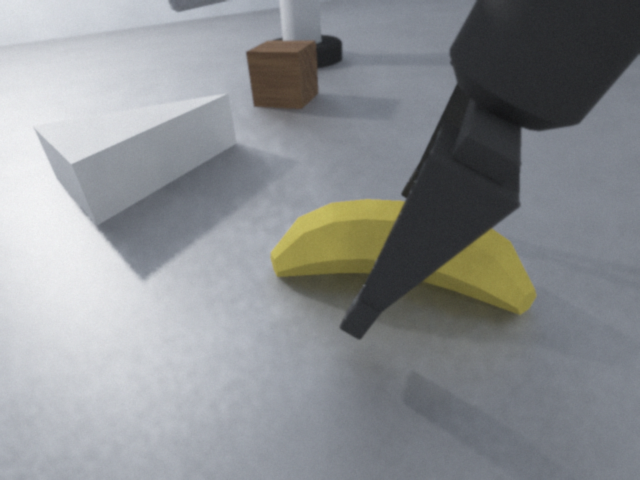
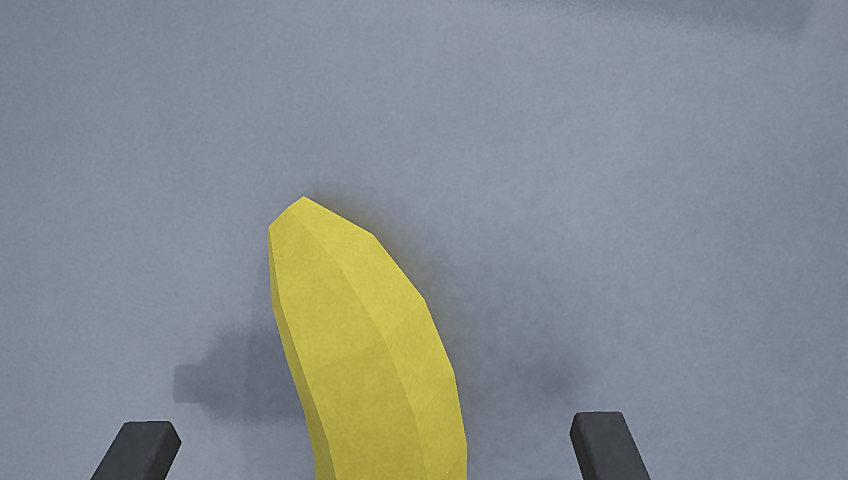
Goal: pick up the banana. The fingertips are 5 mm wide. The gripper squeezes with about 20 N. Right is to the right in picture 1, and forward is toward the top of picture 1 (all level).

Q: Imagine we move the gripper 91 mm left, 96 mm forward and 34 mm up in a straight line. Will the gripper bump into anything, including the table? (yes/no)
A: no
